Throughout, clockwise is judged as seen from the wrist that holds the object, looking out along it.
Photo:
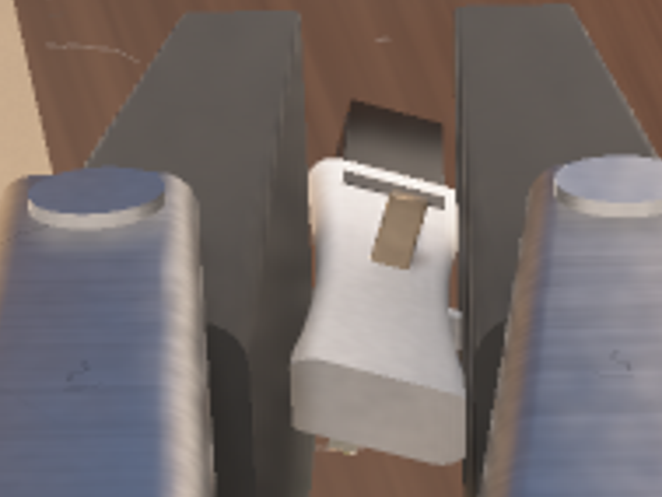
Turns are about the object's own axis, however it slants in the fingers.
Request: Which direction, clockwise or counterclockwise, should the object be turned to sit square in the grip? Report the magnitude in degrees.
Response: 17 degrees counterclockwise
